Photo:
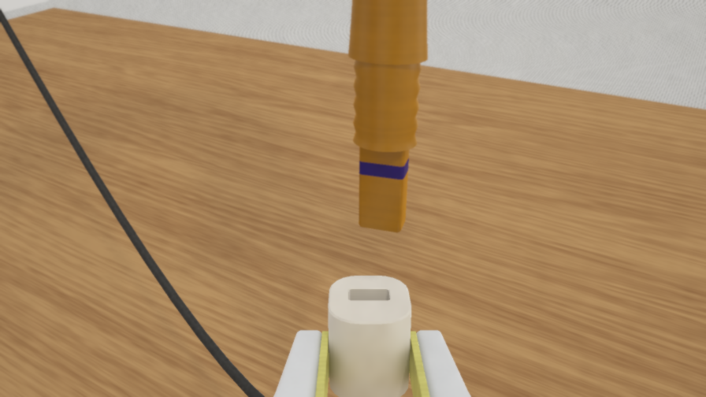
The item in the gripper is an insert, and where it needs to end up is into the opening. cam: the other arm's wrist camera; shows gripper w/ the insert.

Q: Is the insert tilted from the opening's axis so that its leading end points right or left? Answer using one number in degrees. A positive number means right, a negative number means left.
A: -1
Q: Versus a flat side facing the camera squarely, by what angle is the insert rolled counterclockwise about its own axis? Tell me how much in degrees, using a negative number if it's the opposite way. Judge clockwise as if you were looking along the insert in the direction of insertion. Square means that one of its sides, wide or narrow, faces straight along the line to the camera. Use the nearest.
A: -13
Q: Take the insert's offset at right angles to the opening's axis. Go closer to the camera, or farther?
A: Farther.
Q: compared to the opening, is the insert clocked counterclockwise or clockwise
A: clockwise
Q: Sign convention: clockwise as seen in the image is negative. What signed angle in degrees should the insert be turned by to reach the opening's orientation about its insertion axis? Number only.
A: 17
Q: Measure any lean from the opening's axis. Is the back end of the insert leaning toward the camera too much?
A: Yes
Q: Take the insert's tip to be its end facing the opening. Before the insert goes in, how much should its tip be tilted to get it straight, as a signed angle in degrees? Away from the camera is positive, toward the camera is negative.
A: -9°
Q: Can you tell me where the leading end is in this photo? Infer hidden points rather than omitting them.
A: x=382, y=223
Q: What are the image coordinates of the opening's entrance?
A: x=369, y=294
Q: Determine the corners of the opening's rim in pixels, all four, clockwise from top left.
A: x=348, y=288, x=388, y=288, x=390, y=300, x=348, y=300
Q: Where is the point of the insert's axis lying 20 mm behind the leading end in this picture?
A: x=384, y=136
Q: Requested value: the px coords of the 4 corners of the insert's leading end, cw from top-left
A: x=365, y=215, x=404, y=221, x=399, y=233, x=358, y=226
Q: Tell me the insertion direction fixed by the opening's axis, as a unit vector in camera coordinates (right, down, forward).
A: [0.00, 0.95, 0.32]
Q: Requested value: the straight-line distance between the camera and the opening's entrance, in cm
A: 13.6 cm
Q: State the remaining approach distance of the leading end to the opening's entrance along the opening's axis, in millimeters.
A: 19 mm
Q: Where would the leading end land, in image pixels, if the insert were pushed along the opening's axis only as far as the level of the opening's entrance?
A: x=380, y=304
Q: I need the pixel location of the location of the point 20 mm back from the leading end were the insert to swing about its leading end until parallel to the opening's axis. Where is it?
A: x=383, y=132
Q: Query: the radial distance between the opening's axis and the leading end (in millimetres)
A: 5 mm
